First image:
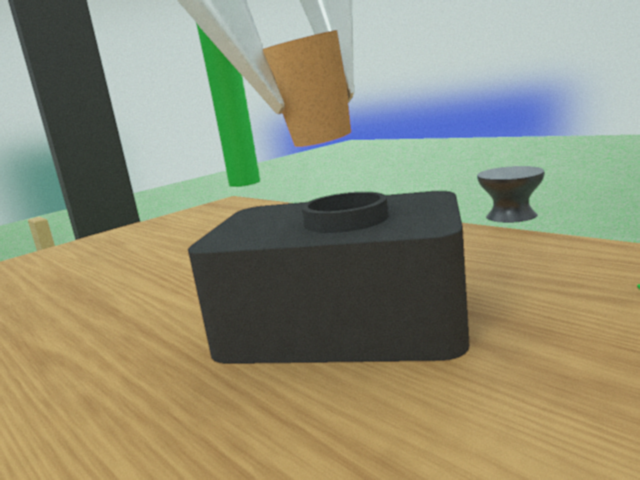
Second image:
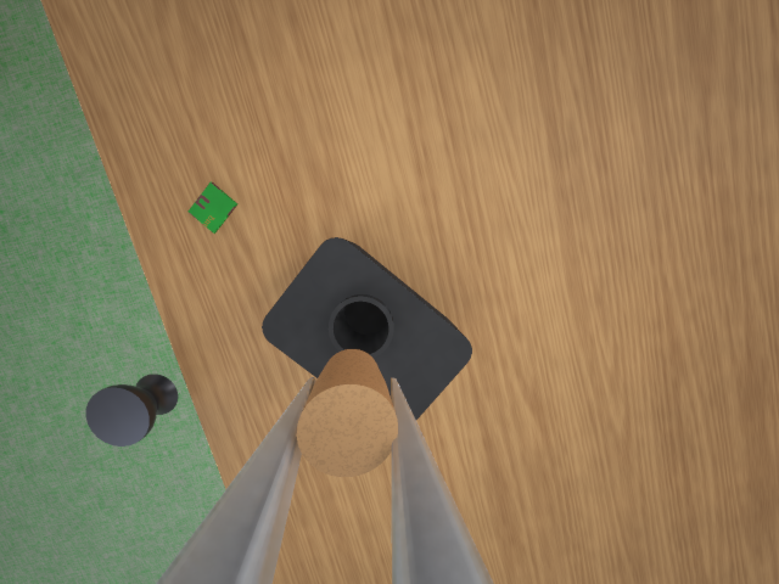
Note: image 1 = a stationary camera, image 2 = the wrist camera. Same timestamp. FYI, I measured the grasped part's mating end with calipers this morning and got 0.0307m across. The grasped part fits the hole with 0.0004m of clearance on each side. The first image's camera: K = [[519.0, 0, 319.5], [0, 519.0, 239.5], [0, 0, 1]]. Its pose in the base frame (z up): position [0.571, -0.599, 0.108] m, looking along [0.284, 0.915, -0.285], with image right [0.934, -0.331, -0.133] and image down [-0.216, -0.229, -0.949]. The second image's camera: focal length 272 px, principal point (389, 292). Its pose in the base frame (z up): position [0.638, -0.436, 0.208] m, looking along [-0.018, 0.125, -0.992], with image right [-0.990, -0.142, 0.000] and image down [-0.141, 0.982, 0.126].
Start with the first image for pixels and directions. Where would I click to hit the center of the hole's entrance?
(343, 201)
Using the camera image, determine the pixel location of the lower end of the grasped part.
(322, 138)
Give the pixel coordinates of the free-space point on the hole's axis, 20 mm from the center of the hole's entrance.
(338, 155)
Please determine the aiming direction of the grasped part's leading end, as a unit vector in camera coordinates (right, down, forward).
[0.23, 0.92, 0.32]
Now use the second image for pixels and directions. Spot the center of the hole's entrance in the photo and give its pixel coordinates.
(361, 328)
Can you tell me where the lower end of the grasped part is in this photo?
(351, 375)
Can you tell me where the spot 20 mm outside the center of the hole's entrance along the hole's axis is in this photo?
(356, 339)
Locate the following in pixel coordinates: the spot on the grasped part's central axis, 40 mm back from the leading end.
(348, 427)
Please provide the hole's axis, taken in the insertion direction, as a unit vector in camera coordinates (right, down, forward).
[0.00, -0.13, 0.99]
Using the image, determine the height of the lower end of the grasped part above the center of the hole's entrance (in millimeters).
26.2 mm
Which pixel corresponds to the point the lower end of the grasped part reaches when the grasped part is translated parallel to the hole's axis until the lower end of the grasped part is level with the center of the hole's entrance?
(357, 355)
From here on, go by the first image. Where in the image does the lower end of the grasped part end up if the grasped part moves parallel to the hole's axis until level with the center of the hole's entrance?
(330, 196)
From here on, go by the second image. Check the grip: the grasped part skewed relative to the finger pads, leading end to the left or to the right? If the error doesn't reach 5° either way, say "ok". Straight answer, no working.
left
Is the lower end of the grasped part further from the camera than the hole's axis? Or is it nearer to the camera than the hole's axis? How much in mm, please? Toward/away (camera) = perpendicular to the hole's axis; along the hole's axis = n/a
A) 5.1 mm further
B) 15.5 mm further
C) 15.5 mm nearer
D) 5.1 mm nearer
B
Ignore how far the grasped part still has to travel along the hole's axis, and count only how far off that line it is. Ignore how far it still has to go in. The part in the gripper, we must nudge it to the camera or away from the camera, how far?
To the camera, 15.5 mm.
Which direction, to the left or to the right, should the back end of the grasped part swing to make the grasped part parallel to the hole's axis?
left
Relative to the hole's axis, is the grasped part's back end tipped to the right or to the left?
right
